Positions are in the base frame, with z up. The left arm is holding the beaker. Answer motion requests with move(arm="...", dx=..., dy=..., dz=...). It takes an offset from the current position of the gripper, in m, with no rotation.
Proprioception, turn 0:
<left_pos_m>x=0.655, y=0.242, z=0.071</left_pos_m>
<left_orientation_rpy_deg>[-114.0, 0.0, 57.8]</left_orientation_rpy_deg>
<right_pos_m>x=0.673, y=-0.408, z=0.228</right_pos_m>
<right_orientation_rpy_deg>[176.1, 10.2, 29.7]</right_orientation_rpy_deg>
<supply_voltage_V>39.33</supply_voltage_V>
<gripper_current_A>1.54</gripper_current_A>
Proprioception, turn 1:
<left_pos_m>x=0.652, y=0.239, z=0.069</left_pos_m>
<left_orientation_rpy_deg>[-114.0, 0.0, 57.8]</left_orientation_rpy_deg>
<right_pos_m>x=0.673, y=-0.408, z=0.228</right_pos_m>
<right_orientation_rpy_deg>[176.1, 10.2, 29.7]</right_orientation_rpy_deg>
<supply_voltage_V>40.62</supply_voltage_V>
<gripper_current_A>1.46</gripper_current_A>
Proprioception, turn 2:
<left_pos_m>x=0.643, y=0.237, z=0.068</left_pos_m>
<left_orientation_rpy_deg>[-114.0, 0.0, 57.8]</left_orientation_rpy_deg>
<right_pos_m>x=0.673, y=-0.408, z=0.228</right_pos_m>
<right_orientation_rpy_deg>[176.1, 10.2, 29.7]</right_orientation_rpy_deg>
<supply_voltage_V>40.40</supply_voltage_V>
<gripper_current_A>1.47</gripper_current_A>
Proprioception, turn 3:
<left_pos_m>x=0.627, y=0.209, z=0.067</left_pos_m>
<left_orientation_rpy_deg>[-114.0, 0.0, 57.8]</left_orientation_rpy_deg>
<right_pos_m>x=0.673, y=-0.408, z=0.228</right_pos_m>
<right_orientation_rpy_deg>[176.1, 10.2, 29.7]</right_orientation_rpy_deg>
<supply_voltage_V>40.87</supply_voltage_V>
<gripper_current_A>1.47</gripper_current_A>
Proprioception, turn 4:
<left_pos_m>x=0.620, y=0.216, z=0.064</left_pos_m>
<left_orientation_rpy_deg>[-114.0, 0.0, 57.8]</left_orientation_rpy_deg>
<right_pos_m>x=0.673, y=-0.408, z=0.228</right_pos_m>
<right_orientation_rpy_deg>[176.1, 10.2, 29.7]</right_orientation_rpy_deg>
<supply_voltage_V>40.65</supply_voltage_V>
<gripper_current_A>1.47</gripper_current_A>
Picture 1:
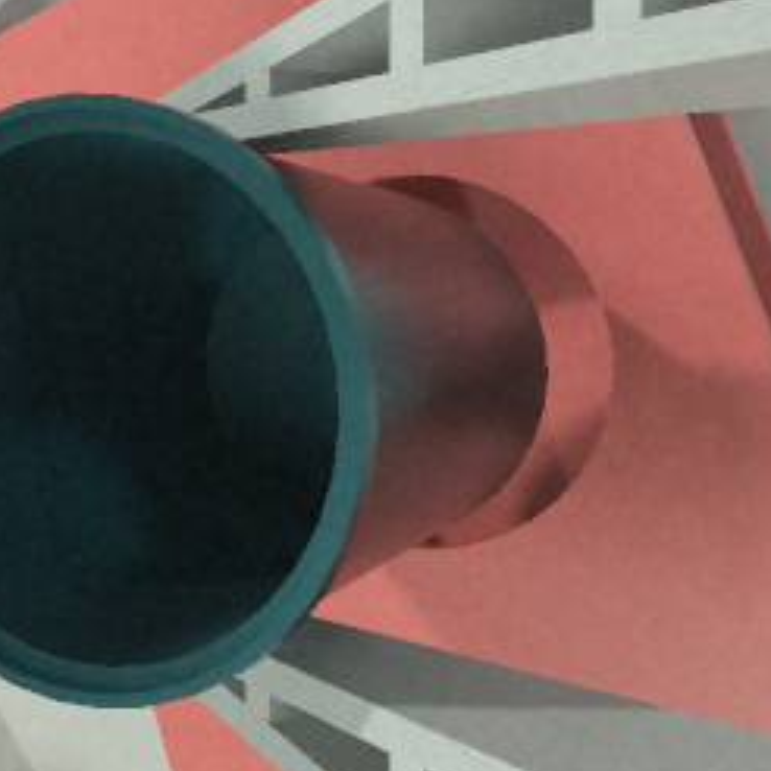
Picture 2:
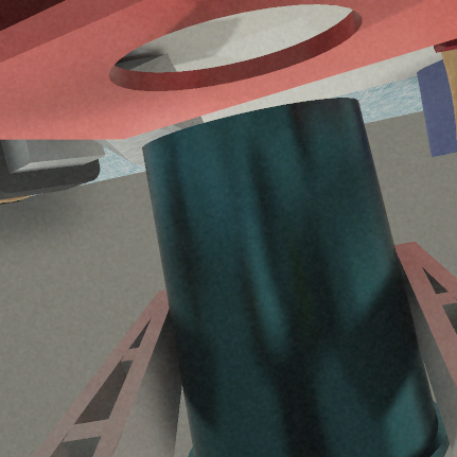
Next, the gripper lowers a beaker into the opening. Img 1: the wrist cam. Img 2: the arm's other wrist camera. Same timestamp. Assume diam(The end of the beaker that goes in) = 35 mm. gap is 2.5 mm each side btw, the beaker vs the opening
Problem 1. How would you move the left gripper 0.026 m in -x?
move(arm="left", dx=-0.026, dy=0.000, dz=0.000)
